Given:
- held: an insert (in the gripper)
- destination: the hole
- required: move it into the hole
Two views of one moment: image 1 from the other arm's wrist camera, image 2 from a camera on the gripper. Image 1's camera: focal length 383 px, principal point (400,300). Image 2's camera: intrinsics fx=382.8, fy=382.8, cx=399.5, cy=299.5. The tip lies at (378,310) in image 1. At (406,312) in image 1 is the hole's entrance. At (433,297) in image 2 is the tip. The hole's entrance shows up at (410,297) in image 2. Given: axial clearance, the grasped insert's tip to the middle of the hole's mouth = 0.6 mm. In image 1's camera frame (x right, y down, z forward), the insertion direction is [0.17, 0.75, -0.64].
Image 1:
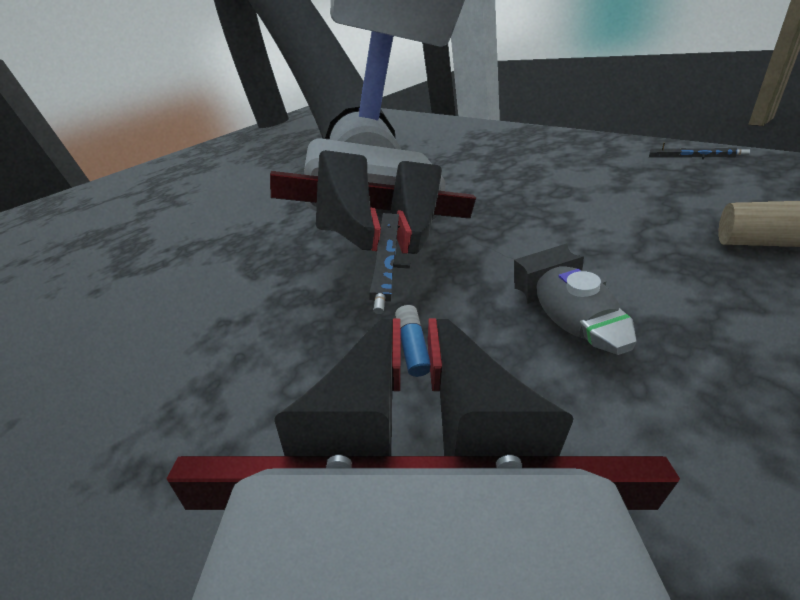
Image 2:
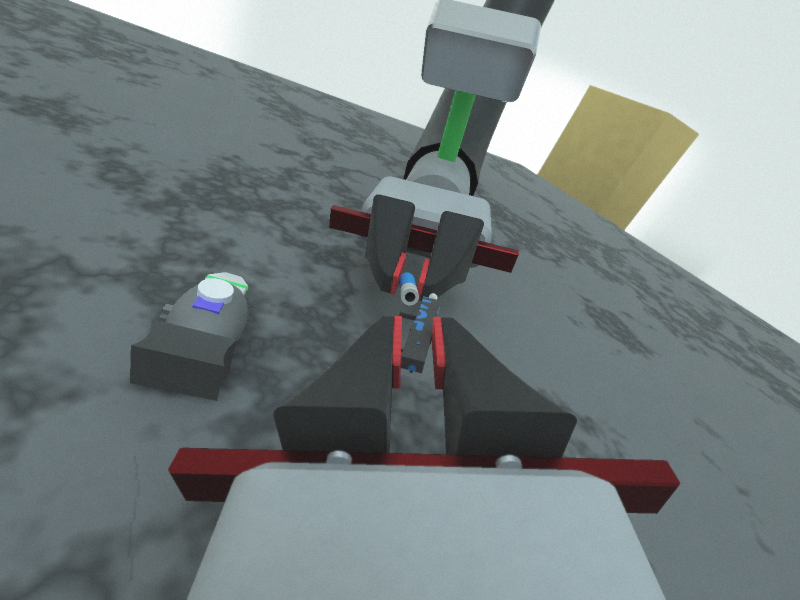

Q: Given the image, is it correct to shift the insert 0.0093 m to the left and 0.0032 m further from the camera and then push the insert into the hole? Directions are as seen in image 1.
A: No. That move goes the wrong way. Swing the insert's rear end 13° to the left and 5° nearer to the camera, pivoting on its tip. Move the insert 0.0093 m to the right and 0.0032 m further from the camera. Then guide it straight in.
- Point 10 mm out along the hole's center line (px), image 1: (401,291)
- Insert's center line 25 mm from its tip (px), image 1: (384,263)
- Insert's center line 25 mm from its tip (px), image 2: (425,320)
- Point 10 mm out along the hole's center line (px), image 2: (411,305)
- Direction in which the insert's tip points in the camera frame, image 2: [0.19, -0.35, 0.92]
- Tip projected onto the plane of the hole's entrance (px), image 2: (433,296)
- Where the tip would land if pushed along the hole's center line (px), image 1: (378,312)
